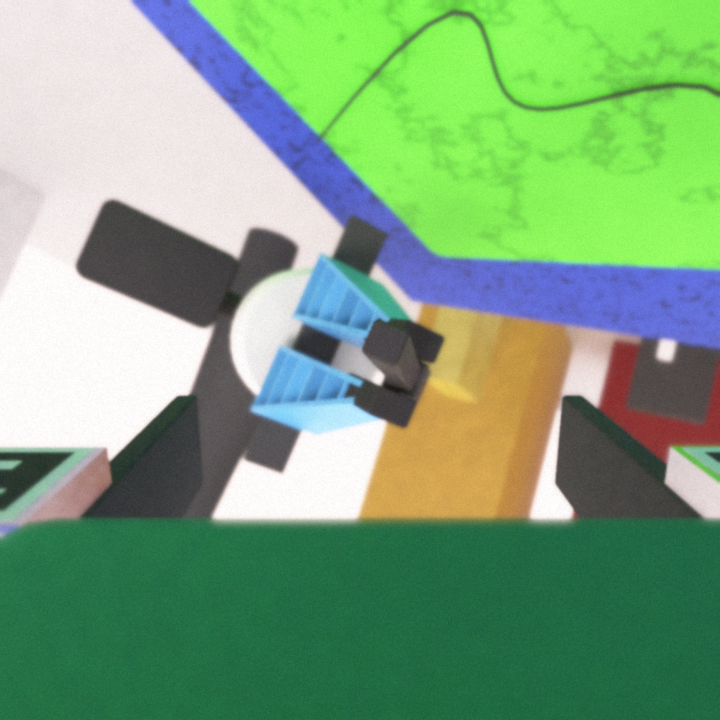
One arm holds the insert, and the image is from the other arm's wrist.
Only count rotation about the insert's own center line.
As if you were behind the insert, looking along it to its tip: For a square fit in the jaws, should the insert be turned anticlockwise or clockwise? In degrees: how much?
0°
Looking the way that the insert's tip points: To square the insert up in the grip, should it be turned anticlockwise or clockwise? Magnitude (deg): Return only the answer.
0°
